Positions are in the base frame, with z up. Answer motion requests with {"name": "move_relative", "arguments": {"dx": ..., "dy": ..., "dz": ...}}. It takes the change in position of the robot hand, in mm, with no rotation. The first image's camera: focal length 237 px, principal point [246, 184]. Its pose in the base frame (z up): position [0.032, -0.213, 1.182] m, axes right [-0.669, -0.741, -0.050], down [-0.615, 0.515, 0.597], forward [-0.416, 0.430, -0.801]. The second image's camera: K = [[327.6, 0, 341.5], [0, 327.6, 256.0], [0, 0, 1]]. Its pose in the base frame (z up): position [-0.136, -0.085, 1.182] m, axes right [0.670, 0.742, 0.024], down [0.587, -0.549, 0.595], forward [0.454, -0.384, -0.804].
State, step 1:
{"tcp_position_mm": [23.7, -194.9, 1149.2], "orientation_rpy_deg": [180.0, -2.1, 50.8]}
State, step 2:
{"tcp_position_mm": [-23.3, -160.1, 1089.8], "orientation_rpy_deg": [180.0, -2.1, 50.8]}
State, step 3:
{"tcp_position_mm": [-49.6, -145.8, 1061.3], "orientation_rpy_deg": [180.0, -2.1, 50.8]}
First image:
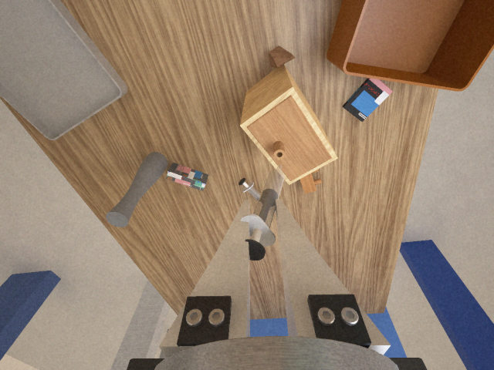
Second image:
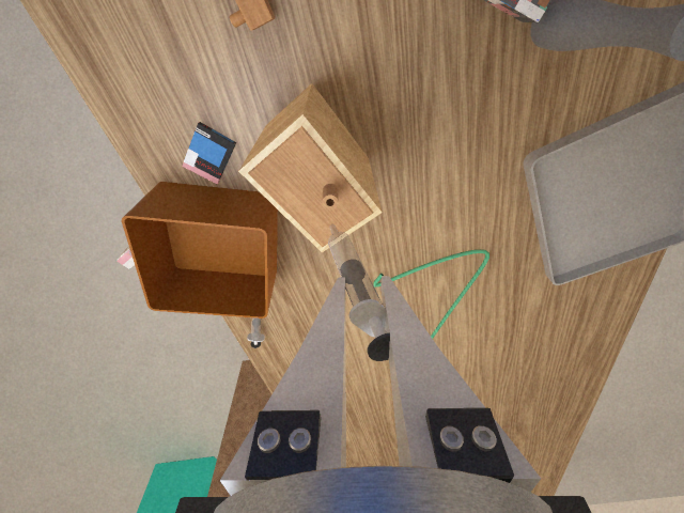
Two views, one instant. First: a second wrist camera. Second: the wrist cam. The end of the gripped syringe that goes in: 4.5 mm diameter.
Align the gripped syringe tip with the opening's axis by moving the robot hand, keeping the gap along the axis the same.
{"name": "move_relative", "arguments": {"dx": -3.2, "dy": 1.0, "dz": 0.0}}

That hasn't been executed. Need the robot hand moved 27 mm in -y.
{"name": "move_relative", "arguments": {"dx": 0.0, "dy": -27.0, "dz": 0.0}}

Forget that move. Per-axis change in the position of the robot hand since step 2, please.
[-26.3, 14.3, -28.5]
